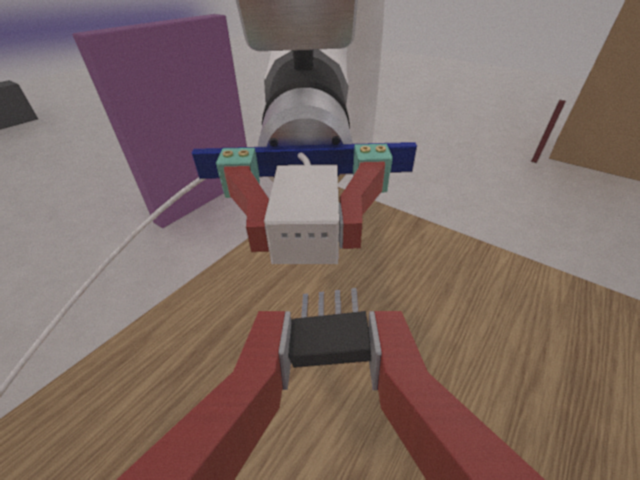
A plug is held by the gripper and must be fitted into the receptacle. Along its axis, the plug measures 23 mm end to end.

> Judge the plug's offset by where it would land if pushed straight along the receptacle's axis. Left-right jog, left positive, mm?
9.5 mm
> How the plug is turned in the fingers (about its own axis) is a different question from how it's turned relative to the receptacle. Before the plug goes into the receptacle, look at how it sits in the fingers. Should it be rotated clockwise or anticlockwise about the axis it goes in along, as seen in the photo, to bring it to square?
It should be rotated clockwise.
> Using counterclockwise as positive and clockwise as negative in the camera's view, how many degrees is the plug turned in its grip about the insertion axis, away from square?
+10°
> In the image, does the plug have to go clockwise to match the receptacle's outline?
Yes.
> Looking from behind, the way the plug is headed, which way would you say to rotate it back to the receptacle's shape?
Clockwise.
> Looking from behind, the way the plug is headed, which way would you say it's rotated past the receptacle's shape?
Counterclockwise.
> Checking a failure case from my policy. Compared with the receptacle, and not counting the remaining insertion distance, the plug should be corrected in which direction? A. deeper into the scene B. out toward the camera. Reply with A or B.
A
